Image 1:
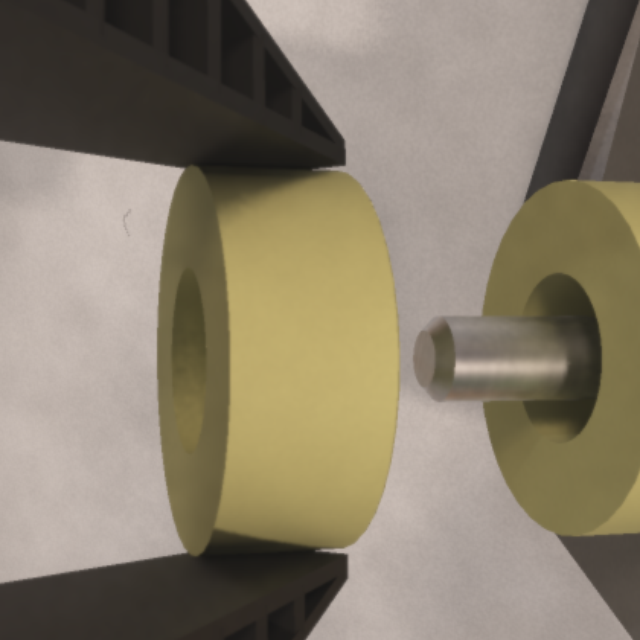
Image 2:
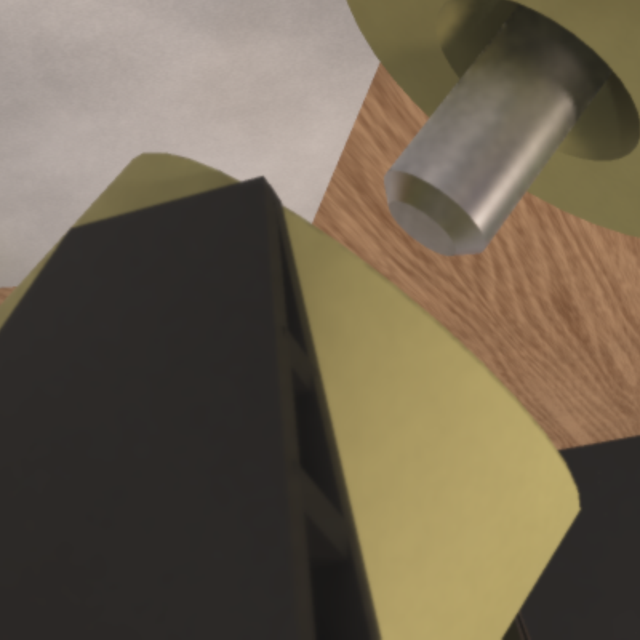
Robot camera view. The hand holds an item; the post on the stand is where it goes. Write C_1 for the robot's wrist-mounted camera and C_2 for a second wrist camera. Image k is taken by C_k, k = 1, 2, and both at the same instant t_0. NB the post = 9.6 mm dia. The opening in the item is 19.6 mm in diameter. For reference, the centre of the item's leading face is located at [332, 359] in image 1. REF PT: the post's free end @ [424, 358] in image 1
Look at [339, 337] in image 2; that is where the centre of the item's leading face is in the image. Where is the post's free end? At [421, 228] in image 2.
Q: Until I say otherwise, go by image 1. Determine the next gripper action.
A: It's lined up and straight, so push it straight on.
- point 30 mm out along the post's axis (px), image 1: [156, 360]
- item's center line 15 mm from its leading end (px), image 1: [197, 360]
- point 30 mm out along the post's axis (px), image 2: [169, 563]
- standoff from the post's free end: 10.7 mm
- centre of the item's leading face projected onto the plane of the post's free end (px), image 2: [422, 228]
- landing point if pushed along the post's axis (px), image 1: [424, 358]
